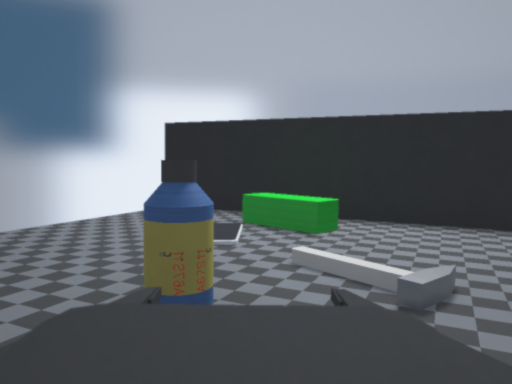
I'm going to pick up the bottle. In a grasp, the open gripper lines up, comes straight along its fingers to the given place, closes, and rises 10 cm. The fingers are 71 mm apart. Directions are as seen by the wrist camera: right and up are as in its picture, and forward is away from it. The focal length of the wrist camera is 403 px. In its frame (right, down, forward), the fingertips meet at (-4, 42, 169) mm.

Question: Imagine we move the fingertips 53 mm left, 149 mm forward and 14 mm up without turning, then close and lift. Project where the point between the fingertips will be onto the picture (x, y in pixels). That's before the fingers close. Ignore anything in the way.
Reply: (183, 227)

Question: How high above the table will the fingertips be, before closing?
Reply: 64 mm

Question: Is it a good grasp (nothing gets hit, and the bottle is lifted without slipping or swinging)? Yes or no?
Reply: Yes

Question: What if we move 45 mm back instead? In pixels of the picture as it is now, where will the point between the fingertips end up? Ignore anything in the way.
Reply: (242, 328)

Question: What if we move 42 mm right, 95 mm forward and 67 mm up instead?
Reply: (313, 154)
